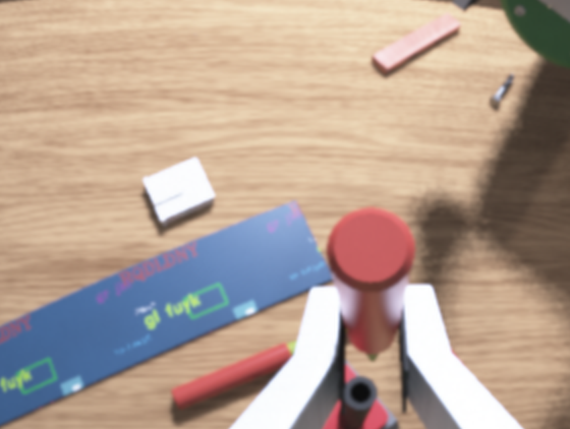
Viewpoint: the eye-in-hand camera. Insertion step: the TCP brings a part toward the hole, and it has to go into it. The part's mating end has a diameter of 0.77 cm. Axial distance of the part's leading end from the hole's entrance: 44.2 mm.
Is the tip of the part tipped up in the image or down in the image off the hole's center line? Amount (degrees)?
Up, 9°
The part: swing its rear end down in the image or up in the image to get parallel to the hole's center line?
Up
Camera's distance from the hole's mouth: 21.8 cm
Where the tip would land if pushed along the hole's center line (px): x=360, y=392
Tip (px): x=372, y=359
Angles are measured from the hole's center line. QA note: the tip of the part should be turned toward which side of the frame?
Left
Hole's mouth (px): x=360, y=392
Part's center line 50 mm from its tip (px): x=372, y=332
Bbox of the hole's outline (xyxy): [349, 381, 371, 403]
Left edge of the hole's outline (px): x=349, y=392
